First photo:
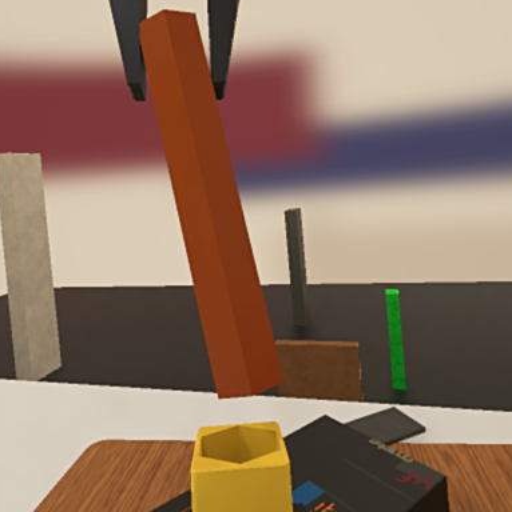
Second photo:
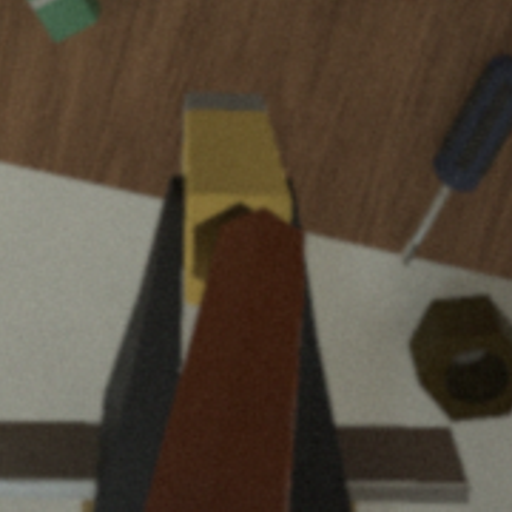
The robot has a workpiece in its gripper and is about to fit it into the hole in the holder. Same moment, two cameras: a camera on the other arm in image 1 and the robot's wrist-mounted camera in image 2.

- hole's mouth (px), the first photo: [239, 442]
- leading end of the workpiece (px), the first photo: [250, 385]
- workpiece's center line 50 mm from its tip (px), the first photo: [208, 203]
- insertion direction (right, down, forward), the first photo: [0.06, 0.99, -0.14]
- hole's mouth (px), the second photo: [238, 251]
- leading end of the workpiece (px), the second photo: [262, 254]
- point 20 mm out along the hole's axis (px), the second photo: [245, 305]
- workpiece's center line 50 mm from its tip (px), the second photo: [234, 419]
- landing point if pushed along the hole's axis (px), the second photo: [256, 225]
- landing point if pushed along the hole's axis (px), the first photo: [253, 432]
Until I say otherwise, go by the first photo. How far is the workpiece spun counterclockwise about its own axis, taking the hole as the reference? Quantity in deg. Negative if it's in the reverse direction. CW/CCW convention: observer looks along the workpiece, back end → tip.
0
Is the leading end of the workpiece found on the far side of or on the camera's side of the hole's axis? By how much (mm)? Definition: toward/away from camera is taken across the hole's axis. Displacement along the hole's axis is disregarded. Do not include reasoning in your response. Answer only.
far side, 6 mm
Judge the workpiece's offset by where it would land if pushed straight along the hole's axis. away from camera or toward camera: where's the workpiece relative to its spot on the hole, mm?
away from camera, 6 mm
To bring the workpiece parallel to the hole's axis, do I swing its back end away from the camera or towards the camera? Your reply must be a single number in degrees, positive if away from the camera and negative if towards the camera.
-1
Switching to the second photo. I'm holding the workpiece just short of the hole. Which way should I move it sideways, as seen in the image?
Left.
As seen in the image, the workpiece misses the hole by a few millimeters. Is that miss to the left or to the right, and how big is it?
To the right, 5 mm
